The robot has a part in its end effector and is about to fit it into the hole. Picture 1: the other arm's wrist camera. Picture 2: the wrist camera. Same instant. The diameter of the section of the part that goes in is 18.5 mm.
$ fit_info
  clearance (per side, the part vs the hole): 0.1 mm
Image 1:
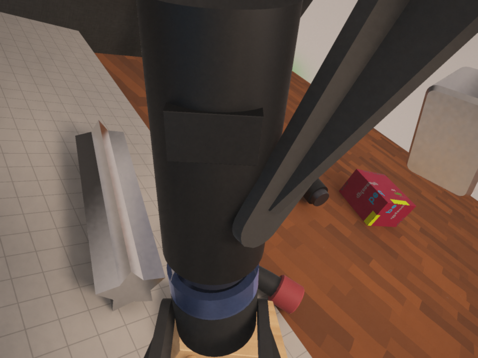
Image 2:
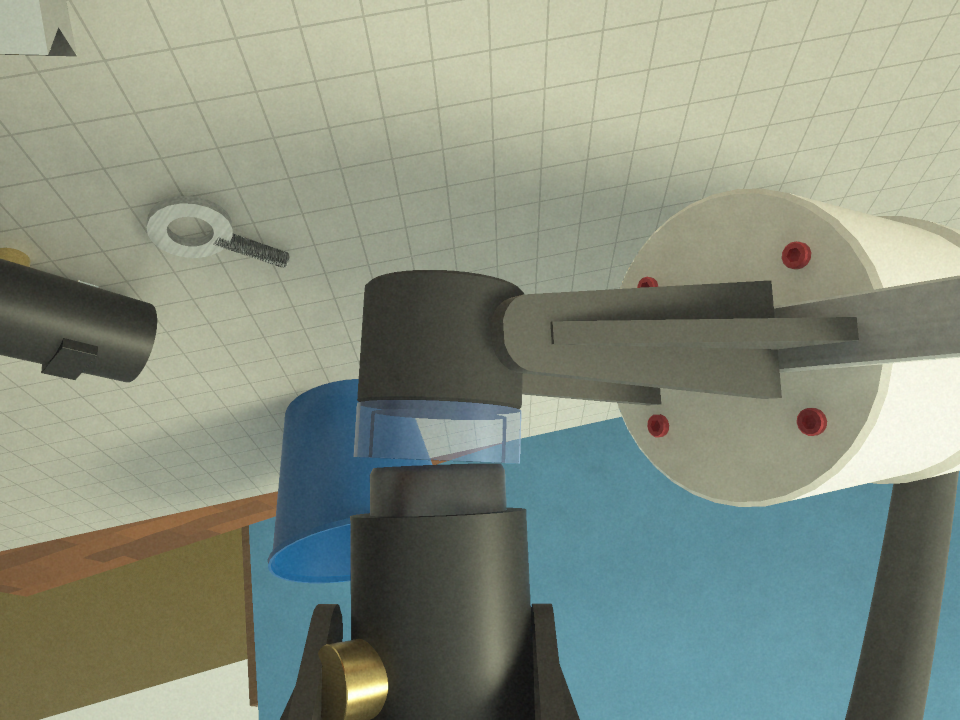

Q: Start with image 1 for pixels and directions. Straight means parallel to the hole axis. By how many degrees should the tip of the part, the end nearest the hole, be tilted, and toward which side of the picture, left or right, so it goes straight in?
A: 3.2° to the right
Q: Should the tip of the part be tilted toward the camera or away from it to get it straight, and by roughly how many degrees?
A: Toward the camera, 3.2°
